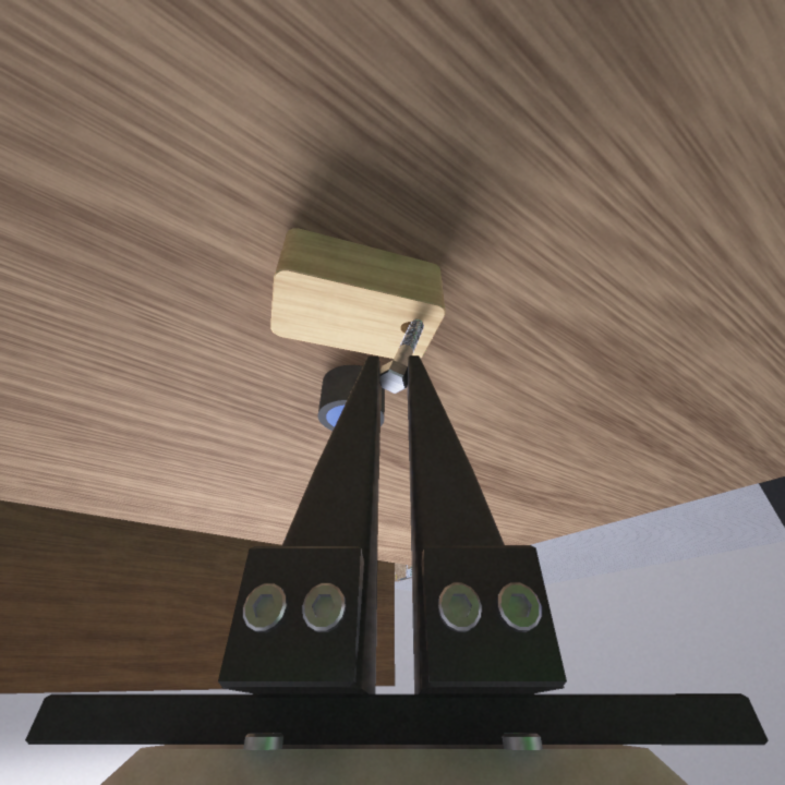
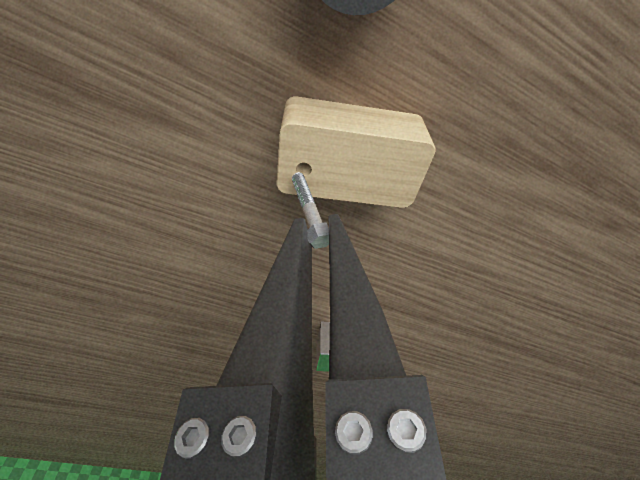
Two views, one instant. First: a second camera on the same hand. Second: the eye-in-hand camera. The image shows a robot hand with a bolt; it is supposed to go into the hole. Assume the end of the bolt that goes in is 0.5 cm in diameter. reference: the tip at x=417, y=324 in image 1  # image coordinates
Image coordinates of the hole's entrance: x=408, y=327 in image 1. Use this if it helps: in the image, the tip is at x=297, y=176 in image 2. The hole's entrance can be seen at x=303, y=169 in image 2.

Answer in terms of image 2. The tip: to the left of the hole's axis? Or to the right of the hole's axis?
left
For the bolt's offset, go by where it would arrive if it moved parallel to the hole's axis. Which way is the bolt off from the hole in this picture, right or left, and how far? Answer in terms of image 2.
Left, 2.1 mm
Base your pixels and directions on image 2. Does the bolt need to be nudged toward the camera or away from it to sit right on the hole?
Toward it
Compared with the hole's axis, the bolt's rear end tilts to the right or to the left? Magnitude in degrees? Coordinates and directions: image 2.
right, 19 degrees
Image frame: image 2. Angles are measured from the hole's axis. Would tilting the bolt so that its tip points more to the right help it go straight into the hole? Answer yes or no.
yes
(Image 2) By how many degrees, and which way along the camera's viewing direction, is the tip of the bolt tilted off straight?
8° toward the camera
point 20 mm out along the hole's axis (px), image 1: x=410, y=372
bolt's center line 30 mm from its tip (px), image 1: x=393, y=379
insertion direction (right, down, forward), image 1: [0.00, -0.80, 0.60]
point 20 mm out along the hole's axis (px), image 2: x=301, y=202
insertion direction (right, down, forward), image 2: [0.01, -0.71, 0.70]
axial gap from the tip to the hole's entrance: 0.9 mm
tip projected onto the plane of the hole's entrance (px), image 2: x=297, y=175
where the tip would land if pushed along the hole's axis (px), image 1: x=417, y=323
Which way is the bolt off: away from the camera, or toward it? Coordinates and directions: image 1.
toward
